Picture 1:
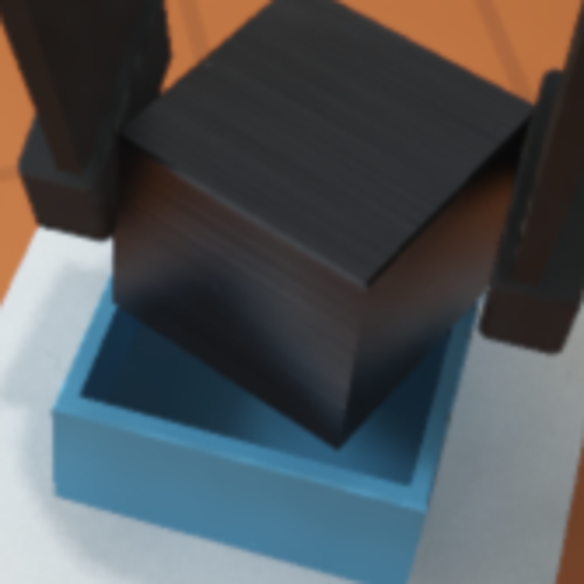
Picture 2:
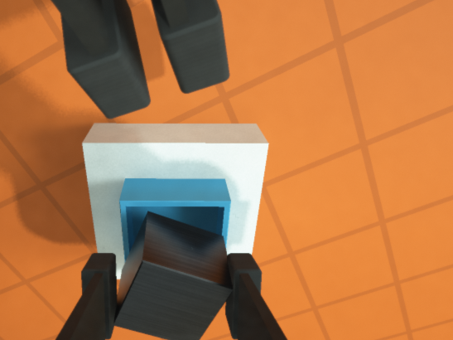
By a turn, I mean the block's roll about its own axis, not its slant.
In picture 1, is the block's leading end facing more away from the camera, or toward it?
away

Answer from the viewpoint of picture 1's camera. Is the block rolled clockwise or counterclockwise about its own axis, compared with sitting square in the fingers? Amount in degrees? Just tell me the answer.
clockwise, 22°

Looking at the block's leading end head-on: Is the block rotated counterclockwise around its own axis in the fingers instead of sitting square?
yes

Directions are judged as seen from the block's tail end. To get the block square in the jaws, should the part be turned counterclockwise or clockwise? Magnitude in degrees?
counterclockwise, 22°

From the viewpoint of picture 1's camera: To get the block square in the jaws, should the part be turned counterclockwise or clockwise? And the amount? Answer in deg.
counterclockwise, 22°
